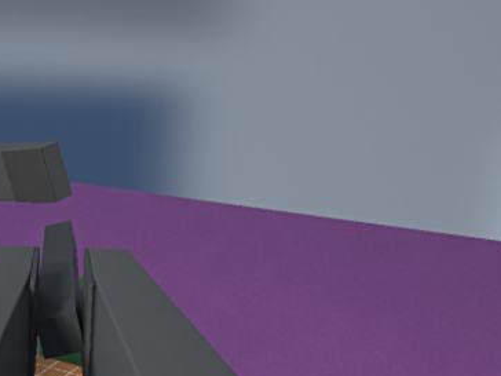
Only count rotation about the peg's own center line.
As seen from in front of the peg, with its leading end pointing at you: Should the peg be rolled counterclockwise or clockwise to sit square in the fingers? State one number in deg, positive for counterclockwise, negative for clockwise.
15
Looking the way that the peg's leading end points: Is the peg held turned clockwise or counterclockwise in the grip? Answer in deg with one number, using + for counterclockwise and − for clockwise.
15
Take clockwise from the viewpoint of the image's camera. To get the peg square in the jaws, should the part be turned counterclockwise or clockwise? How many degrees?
15° clockwise
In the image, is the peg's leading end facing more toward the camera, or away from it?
away
